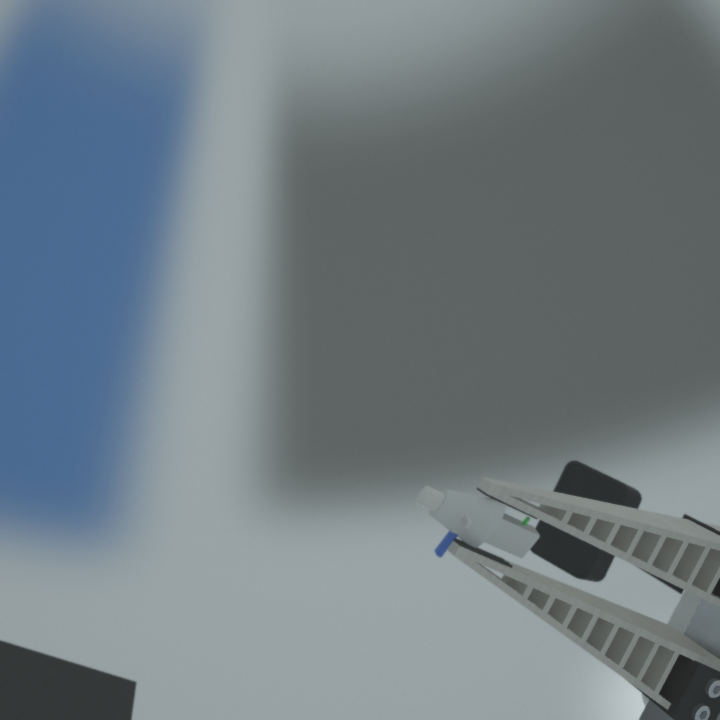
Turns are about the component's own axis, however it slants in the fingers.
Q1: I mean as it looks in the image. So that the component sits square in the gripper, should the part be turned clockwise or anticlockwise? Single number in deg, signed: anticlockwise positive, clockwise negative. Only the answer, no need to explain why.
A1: 15

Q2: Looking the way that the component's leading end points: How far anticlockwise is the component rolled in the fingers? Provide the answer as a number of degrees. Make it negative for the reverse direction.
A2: 15
